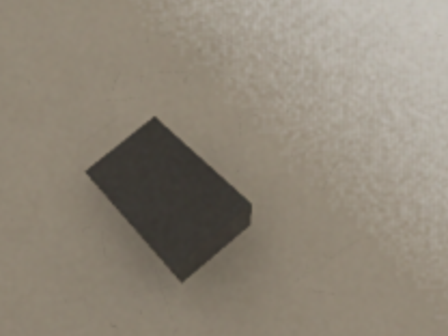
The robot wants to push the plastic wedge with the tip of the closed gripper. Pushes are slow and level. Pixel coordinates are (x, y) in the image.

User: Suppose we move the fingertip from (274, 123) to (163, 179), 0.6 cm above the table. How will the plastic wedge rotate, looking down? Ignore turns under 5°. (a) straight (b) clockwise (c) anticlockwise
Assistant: c
